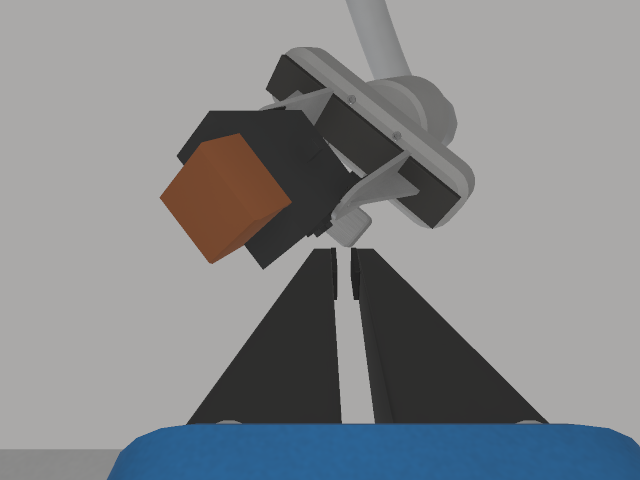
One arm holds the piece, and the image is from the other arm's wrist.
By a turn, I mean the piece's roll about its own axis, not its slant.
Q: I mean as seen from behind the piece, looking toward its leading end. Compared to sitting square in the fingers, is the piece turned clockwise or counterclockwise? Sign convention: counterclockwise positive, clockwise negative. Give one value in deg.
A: 14
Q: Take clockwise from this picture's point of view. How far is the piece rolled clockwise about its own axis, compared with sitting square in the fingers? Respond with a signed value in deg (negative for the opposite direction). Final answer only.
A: 14
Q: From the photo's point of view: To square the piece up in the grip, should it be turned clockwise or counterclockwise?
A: Counterclockwise
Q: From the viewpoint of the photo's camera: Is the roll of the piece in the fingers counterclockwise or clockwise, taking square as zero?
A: Clockwise
